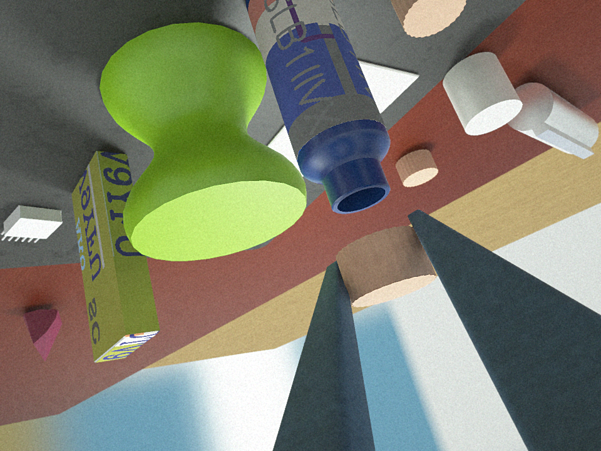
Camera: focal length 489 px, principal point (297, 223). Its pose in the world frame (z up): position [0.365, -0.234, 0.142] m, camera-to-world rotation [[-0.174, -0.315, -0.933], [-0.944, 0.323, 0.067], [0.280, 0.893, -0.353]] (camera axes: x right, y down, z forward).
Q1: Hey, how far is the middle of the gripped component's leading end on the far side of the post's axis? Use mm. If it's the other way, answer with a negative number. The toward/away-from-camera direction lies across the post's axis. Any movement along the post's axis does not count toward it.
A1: 1.0

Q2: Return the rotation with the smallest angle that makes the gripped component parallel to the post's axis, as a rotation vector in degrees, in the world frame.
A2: [0, 0, 0]

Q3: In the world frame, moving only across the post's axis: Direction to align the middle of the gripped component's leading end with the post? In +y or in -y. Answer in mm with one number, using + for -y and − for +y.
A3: 0.4

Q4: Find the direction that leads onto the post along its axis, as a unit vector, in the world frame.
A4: [0.00, 0.00, -1.00]

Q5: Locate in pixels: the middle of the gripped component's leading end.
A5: (376, 244)

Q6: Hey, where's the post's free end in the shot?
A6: (361, 200)

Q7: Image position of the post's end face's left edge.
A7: (332, 210)

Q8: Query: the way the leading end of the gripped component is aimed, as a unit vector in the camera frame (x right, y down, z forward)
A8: [-0.28, -0.89, 0.35]

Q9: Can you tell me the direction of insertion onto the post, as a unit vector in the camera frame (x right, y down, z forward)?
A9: [-0.28, -0.89, 0.35]

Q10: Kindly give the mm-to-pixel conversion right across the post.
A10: 3.2

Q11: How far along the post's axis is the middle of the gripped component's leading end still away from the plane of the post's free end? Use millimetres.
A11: 14.9 mm

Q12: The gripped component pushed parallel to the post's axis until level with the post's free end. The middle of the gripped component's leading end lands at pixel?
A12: (360, 201)
